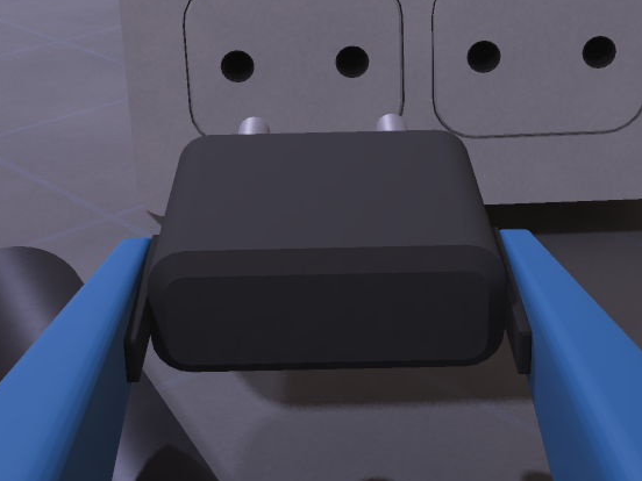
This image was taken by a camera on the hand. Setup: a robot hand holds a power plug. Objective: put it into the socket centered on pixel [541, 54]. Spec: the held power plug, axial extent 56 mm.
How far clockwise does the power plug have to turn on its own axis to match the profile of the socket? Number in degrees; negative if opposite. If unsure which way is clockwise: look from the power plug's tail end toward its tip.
-1
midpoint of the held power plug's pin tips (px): (322, 129)
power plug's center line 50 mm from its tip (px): (326, 291)
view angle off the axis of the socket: 19 deg
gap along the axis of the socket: 37 mm
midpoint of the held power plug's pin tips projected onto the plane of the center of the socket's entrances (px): (321, 54)
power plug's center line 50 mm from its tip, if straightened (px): (326, 291)
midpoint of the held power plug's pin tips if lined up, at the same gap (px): (584, 129)
